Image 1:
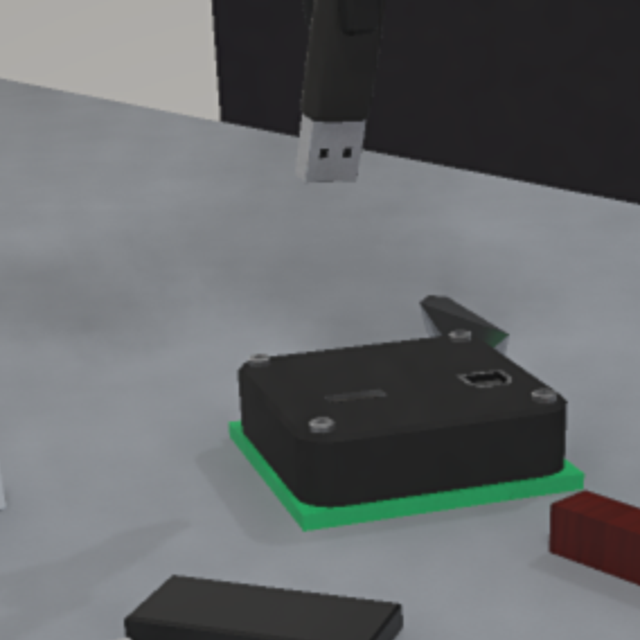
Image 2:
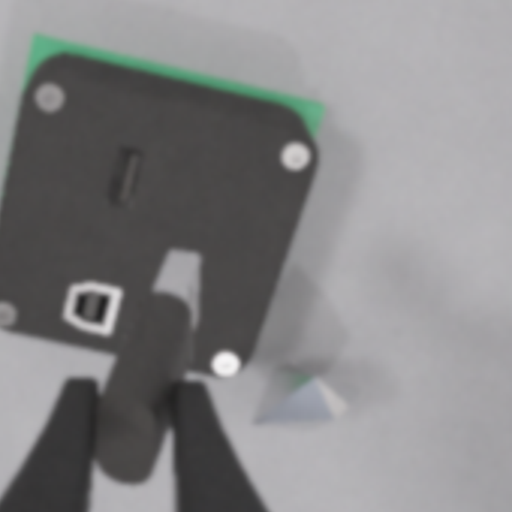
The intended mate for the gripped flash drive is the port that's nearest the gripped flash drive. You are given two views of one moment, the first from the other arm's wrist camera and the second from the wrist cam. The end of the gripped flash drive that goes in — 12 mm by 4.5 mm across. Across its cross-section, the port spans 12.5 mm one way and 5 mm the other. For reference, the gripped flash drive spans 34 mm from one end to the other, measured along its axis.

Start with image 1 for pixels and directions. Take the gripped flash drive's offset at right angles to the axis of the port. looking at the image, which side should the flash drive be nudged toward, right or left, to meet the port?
right
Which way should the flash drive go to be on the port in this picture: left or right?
right
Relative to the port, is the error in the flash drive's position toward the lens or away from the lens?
Away from the lens
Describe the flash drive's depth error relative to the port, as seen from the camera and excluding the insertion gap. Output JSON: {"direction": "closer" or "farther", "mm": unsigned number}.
{"direction": "farther", "mm": 9}
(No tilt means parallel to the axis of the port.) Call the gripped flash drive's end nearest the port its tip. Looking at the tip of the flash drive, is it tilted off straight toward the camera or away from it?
Away
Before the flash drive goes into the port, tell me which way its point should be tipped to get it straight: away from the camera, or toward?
Toward
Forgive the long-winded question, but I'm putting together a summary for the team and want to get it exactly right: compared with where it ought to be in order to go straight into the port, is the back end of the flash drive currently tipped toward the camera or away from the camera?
Toward
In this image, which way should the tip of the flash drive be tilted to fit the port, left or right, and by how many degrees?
Right, 10.5 degrees
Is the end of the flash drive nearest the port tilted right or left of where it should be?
left
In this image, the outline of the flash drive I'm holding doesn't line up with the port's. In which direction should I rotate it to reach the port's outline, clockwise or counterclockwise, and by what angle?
Clockwise, 12.5°.
